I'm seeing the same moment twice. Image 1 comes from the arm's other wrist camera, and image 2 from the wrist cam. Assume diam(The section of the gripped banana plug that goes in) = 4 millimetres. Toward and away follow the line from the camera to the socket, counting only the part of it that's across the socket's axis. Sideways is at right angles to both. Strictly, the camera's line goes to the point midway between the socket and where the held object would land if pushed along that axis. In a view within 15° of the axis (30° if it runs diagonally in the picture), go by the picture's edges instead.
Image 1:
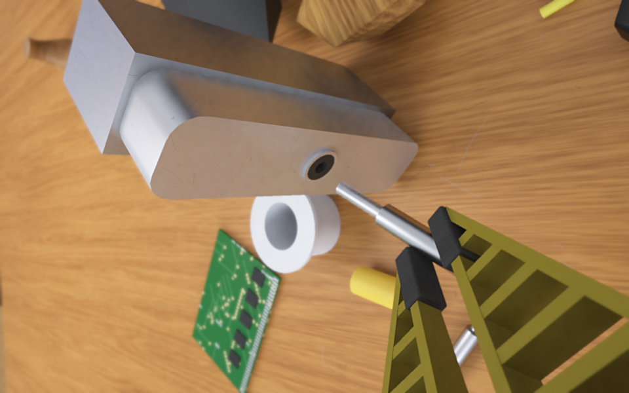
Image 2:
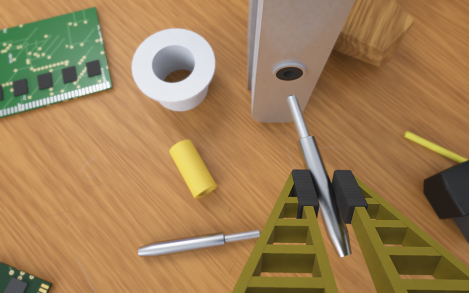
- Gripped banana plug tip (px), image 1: (339, 187)
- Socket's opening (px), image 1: (321, 167)
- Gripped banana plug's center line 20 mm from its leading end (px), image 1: (389, 218)
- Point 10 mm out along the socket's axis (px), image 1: (339, 188)
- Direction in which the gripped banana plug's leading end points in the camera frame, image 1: [-0.66, -0.45, 0.60]
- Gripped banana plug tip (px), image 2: (291, 96)
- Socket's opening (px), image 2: (289, 74)
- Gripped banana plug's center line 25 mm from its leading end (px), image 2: (311, 157)
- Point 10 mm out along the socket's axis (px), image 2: (290, 97)
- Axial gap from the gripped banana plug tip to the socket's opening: 10 mm
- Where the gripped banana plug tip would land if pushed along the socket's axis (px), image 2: (290, 73)
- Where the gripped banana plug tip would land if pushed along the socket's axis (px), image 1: (321, 166)
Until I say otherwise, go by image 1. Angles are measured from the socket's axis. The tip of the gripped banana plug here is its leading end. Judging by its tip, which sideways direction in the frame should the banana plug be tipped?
Right
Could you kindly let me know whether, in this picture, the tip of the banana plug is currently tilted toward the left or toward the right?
The tip is tilted toward the left.
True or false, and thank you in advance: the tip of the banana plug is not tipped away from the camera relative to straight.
False
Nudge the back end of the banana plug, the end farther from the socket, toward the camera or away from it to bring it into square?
Away from it
